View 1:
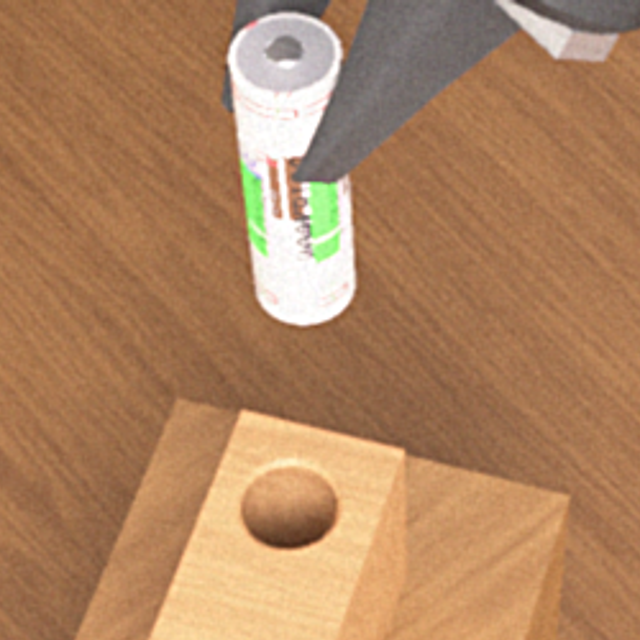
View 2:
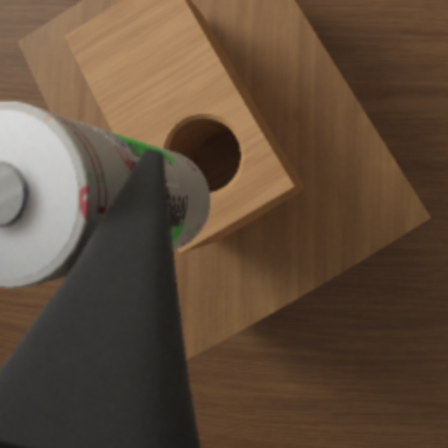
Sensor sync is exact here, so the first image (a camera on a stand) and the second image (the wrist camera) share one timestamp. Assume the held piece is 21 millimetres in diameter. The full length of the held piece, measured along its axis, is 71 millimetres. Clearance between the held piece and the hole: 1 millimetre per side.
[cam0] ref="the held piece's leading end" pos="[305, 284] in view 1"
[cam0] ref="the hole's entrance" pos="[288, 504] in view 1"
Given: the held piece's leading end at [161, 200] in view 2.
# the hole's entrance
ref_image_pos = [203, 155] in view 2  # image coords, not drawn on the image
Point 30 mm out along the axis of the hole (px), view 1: [282, 432]
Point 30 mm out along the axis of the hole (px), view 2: [179, 148]
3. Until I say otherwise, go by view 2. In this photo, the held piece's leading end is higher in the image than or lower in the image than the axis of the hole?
Lower
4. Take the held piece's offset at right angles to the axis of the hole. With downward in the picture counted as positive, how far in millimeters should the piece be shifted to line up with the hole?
-14 mm
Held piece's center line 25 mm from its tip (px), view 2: [123, 199]
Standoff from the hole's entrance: 67 mm
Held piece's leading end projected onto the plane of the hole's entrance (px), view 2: [219, 200]
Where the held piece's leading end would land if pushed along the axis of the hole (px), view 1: [318, 457]
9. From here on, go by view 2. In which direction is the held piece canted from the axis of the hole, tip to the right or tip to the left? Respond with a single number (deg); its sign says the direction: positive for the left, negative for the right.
0
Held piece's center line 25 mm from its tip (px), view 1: [298, 208]
